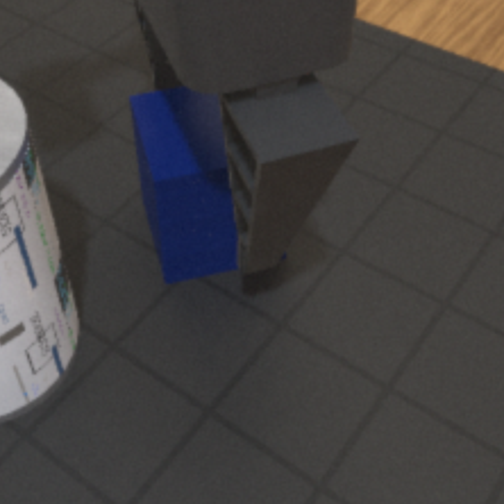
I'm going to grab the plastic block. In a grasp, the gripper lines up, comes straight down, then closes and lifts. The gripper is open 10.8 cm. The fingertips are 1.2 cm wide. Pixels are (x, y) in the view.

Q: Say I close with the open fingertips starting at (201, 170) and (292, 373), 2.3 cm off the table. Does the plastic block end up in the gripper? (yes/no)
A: no
